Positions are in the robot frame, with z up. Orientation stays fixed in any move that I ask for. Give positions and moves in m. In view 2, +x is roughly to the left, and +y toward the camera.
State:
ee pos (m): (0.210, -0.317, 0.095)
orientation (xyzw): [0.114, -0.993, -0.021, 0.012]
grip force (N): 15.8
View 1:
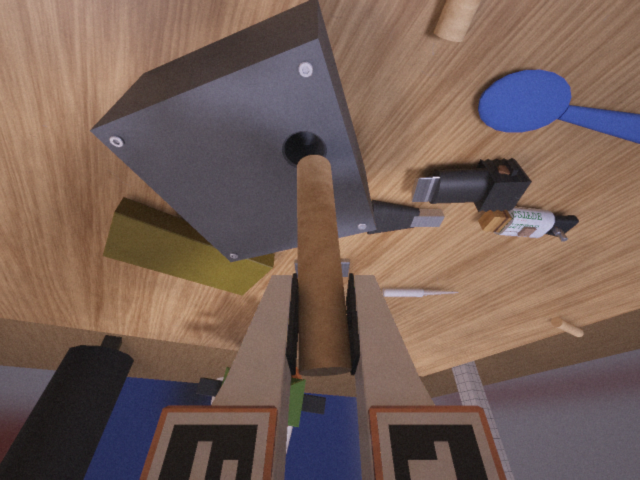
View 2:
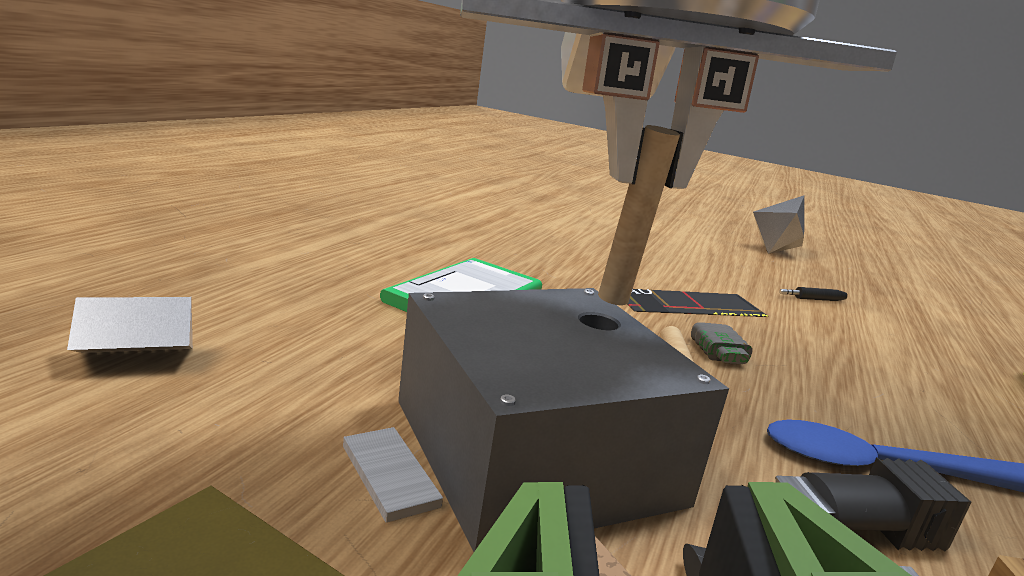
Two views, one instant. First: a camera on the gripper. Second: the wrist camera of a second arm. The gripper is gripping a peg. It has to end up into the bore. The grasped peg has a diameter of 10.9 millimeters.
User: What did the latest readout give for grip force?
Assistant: 15.8 N
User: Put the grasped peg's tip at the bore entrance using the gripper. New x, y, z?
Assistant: (0.213, -0.316, 0.086)
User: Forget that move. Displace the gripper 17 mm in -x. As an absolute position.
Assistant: (0.193, -0.317, 0.095)
